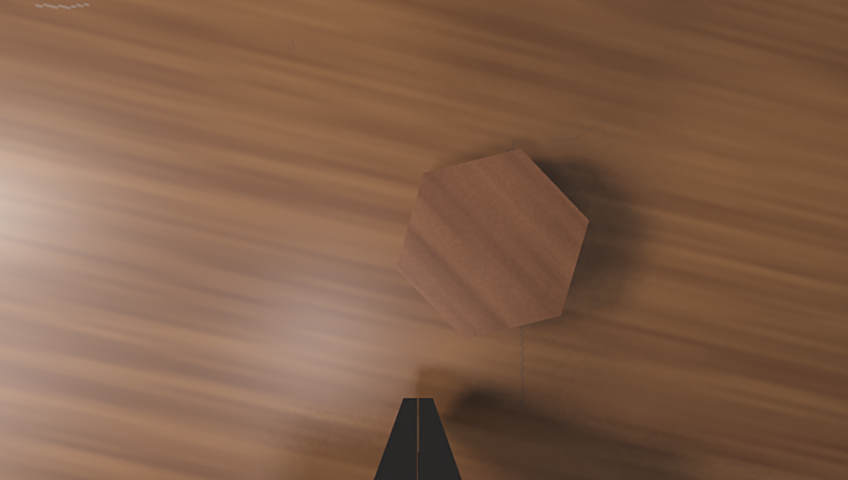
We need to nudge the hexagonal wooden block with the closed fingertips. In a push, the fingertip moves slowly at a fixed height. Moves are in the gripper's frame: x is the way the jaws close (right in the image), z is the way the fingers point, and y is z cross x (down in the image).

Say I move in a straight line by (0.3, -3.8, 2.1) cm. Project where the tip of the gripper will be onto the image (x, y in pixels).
(428, 258)

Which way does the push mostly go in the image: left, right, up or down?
up

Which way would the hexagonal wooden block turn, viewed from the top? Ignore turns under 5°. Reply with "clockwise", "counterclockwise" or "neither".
clockwise
